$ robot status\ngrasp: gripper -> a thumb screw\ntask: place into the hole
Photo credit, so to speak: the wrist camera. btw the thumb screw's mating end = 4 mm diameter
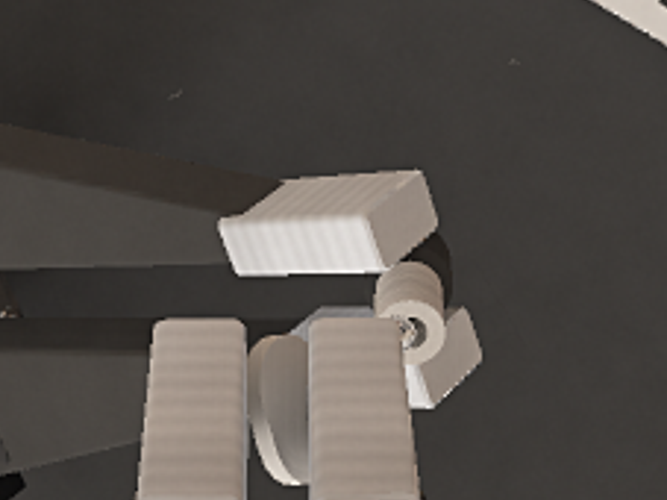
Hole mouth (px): (409, 333)
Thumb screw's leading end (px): (401, 331)
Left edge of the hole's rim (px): (392, 333)
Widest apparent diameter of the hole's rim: 35 px
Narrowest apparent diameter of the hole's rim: 32 px
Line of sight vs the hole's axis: 24.2°

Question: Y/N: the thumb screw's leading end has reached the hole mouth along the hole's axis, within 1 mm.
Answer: No
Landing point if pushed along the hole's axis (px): (399, 248)

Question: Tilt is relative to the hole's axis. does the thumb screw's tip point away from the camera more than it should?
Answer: yes

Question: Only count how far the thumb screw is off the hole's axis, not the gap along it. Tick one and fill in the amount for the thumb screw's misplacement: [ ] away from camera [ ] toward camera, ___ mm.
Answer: Toward camera, 11.3 mm

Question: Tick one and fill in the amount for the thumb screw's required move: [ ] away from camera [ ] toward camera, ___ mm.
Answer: Away from camera, 11.3 mm

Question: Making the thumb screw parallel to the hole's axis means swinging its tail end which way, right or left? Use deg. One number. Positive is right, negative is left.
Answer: +29.5
